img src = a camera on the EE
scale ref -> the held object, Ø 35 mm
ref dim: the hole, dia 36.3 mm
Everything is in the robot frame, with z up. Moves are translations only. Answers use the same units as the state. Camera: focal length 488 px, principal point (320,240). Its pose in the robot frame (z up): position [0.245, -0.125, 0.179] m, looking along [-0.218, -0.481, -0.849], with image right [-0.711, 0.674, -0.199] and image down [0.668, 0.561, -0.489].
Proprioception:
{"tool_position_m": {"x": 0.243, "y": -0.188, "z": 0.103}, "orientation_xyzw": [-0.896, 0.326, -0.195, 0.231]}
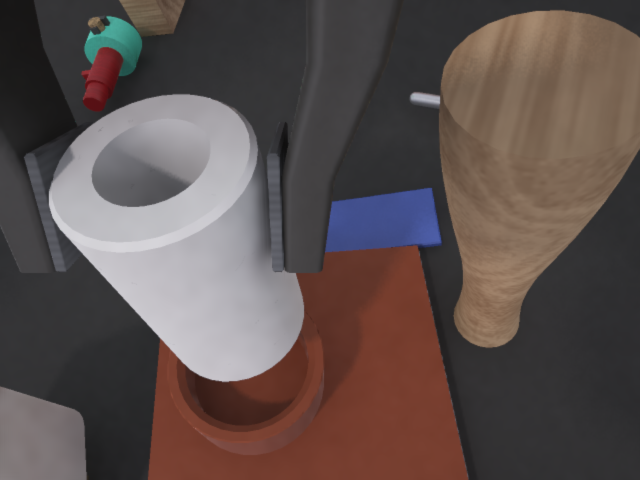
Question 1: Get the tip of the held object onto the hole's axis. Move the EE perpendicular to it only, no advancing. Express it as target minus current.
{"x": 0.003, "y": 0.004, "z": 0.000}
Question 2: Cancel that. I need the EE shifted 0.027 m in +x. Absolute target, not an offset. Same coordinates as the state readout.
{"x": 0.270, "y": -0.188, "z": 0.103}
